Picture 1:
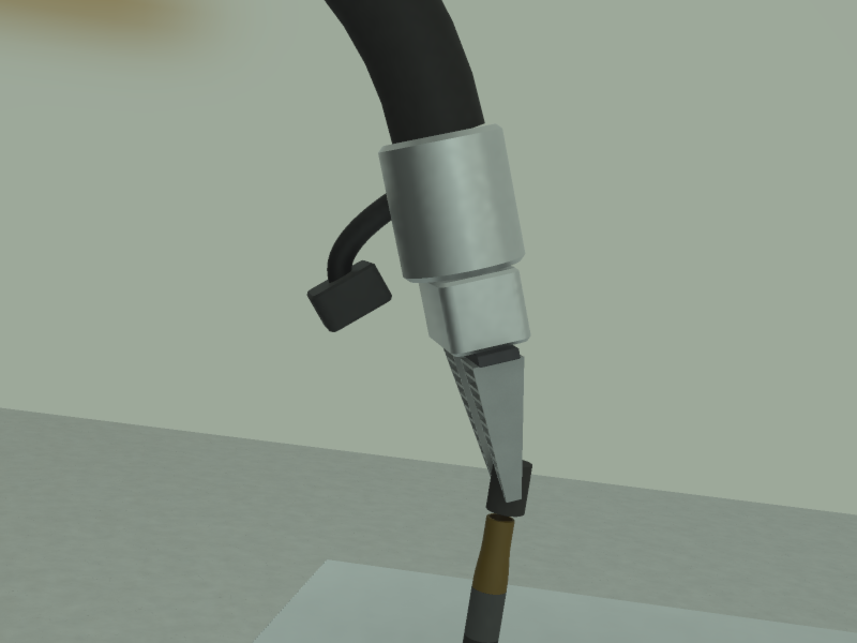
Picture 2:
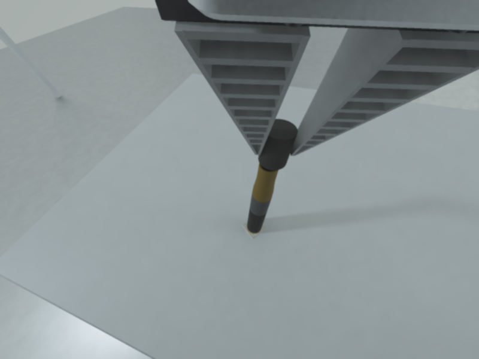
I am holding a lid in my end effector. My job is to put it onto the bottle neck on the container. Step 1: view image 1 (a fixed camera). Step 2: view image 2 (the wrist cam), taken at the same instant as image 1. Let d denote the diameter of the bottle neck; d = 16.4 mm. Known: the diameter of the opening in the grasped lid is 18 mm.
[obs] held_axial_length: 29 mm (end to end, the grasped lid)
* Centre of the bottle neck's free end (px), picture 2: [269, 165]
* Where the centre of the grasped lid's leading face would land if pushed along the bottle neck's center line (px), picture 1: [503, 518]
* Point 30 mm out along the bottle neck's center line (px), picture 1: [509, 466]
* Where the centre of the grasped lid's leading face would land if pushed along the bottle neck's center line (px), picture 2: [271, 163]
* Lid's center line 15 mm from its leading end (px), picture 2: [276, 144]
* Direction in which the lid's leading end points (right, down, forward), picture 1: [-0.15, 0.98, 0.10]
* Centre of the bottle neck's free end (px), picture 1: [500, 517]
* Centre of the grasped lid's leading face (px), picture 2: [272, 159]
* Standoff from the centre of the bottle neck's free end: 5 mm

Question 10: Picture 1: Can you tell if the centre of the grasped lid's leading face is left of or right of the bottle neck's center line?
Right

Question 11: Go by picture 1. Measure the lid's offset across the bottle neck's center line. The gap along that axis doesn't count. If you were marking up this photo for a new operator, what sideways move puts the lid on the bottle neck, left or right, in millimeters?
Left, 2 mm
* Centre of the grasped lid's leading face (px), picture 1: [505, 510]

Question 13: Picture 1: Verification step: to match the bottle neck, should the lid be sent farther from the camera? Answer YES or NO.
YES

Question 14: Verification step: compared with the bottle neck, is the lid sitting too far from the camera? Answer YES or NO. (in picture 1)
NO
